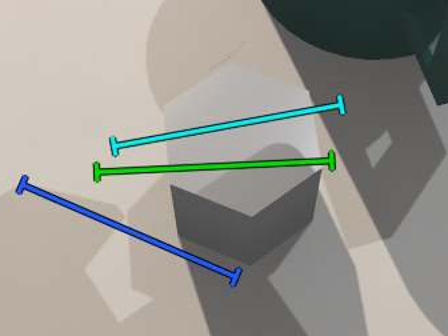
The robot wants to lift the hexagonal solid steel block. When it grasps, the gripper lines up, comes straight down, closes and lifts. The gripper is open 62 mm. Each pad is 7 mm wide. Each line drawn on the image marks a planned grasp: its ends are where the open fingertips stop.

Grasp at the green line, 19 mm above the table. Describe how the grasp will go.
It's held firmly, and lifts cleanly.
